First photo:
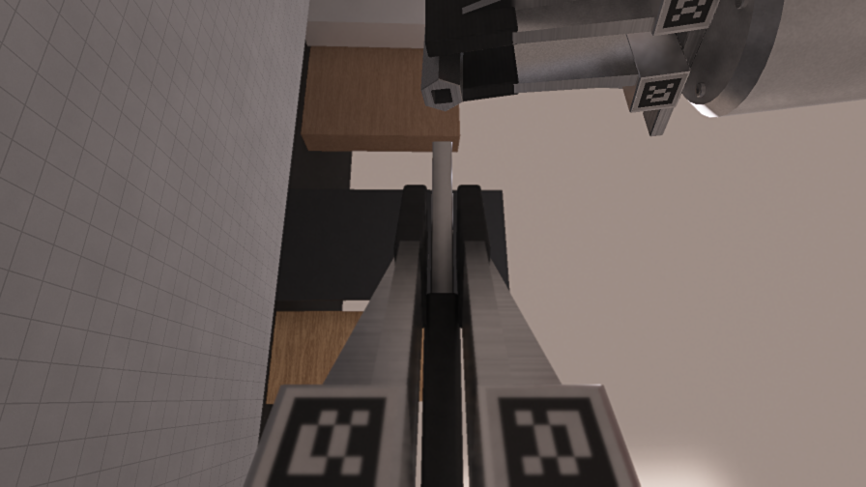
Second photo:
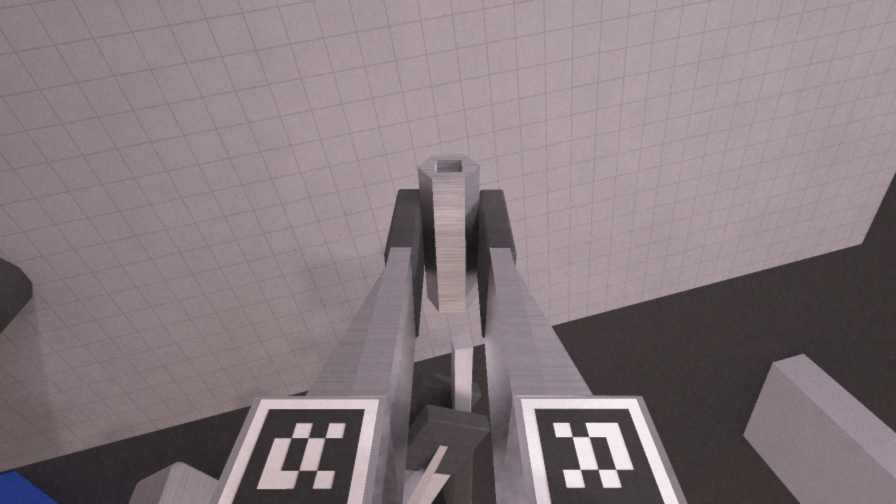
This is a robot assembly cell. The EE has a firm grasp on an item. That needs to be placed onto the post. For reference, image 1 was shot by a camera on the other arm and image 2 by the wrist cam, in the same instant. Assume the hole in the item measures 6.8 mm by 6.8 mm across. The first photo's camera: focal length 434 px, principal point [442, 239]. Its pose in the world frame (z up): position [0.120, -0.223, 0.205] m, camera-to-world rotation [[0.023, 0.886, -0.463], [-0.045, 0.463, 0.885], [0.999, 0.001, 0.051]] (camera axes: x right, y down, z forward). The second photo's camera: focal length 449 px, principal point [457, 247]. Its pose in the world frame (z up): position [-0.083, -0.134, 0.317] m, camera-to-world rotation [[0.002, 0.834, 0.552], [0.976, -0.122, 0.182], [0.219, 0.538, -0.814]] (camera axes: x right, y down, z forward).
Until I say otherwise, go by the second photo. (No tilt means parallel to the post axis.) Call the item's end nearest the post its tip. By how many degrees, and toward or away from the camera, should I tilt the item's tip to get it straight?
1.8 degrees, toward the camera.

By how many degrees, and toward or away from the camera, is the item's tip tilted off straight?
1.8 degrees, away from the camera.

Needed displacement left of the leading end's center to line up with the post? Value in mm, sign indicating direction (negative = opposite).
-3.2

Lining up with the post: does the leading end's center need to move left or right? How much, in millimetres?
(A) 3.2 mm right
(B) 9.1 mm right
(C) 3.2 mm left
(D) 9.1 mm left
A

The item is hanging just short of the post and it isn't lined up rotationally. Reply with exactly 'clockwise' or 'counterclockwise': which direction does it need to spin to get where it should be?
counterclockwise
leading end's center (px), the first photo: [442, 96]
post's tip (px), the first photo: [442, 148]
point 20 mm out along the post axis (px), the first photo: [442, 103]
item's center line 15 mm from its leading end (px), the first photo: [443, 65]
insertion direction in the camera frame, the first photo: [0.00, 0.89, -0.46]
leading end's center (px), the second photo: [452, 297]
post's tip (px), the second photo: [462, 341]
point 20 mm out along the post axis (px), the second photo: [462, 296]
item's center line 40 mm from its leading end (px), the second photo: [449, 181]
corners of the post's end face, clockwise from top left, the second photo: [451, 336], [469, 333], [473, 347], [454, 350]
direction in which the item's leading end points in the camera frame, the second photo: [0.01, 0.80, 0.60]
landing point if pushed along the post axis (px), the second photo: [452, 343]
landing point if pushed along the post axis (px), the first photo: [442, 141]
